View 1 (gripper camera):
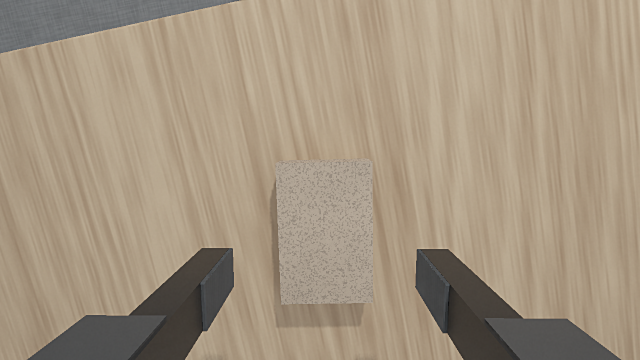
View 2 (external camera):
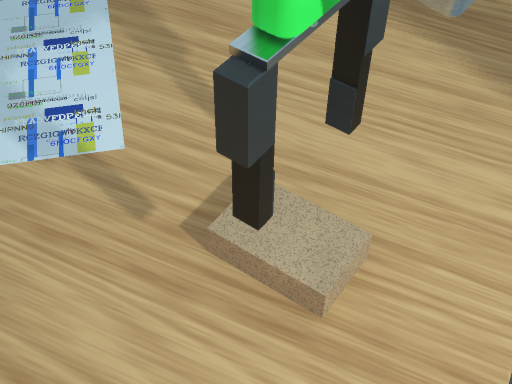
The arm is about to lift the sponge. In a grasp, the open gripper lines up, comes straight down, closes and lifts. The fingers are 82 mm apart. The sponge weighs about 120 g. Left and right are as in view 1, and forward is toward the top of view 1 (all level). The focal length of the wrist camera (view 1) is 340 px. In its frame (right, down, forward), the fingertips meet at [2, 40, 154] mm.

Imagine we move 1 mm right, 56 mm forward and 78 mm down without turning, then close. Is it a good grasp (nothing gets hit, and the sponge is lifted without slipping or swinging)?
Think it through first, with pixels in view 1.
Open fingertips: [264, 139] and [389, 140]
Their height above the table: 13 mm
Way in: clear.
Between the pads: nothing. They close 4 mm to the side of it.
Answer: No.
